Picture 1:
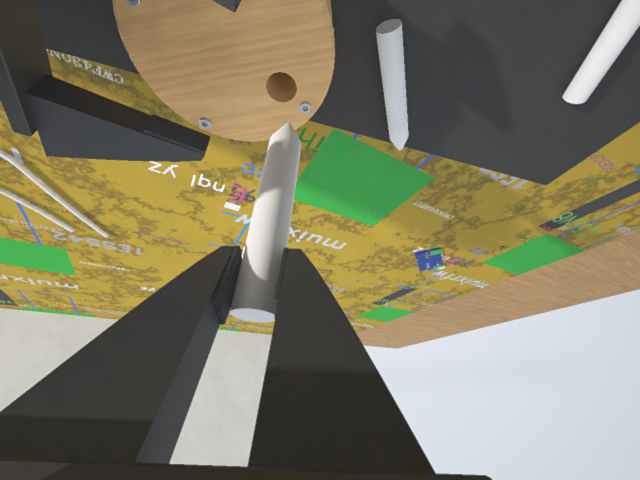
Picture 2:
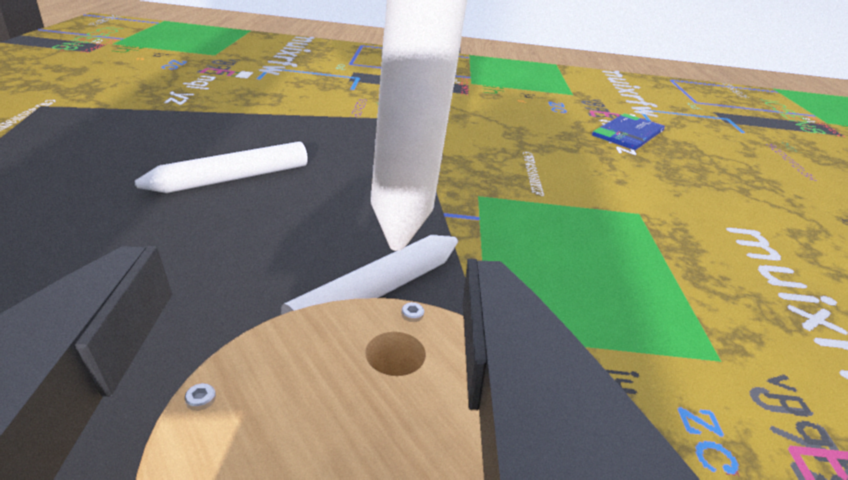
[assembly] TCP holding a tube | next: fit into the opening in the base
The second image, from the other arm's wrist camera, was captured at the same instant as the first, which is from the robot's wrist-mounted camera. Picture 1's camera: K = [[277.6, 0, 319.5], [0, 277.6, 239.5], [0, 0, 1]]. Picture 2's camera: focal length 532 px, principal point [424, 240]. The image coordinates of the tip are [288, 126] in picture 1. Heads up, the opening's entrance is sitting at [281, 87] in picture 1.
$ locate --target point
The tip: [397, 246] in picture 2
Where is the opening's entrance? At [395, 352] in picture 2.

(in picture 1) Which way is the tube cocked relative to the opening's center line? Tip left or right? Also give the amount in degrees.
5° right
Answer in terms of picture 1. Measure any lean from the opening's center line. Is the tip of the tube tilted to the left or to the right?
The tip is tilted to the right.
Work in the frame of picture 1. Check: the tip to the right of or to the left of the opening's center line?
Right
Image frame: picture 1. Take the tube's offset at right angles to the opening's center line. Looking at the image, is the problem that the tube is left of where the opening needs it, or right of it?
It's right of it.
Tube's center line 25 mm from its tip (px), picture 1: [282, 161]
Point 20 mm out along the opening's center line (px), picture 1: [279, 109]
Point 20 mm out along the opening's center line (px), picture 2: [400, 298]
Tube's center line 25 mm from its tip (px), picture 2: [407, 159]
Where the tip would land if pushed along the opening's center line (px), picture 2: [389, 340]
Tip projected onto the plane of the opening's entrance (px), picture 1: [291, 88]
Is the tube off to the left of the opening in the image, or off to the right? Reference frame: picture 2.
It's off to the left.
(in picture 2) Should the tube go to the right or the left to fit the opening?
It should go to the right.
